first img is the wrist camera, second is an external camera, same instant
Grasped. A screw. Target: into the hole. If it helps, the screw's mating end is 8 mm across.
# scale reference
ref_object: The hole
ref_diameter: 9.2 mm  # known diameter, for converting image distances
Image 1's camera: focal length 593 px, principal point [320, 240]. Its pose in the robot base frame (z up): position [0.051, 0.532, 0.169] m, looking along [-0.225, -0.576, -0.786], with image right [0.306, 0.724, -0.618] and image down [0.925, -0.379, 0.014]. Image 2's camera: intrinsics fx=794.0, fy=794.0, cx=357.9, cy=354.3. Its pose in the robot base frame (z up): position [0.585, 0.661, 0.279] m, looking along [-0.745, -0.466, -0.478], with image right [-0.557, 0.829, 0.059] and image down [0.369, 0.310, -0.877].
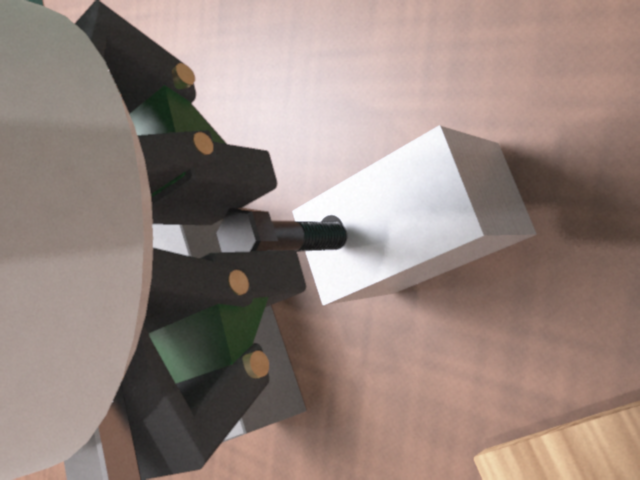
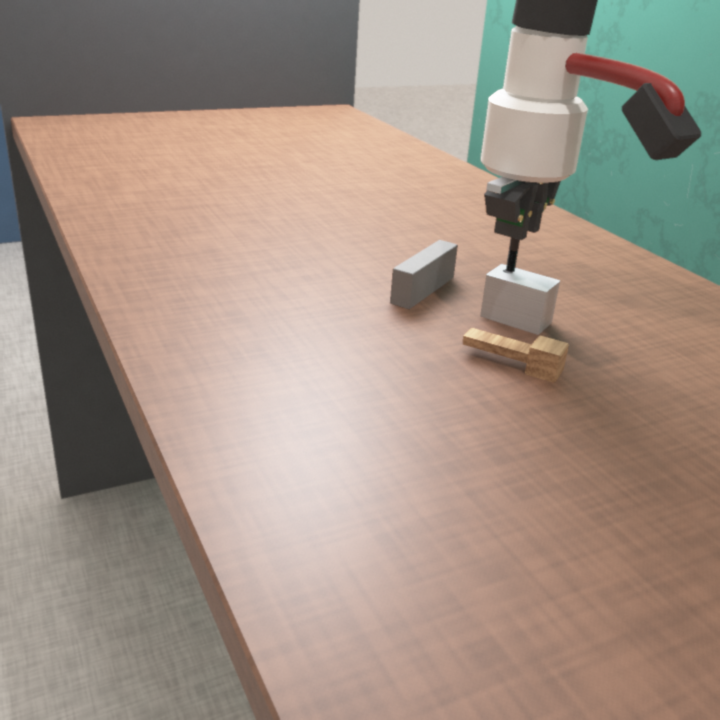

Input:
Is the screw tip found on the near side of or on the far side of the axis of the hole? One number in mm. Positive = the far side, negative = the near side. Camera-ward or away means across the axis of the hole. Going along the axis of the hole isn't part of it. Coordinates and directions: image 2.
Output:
-3.4
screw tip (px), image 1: [336, 235]
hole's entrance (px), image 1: [331, 231]
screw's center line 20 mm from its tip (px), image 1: [287, 236]
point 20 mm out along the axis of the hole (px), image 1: [283, 231]
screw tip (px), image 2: [510, 270]
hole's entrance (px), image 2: [508, 271]
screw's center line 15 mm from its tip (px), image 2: [513, 253]
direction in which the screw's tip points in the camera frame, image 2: [-0.06, 0.88, 0.47]
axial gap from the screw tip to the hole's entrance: 2.3 mm
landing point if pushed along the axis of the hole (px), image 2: [509, 273]
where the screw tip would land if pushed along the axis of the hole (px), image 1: [341, 235]
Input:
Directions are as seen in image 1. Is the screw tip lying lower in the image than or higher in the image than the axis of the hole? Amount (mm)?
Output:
1.3 mm lower
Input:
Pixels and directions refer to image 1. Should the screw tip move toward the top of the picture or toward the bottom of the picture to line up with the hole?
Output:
up
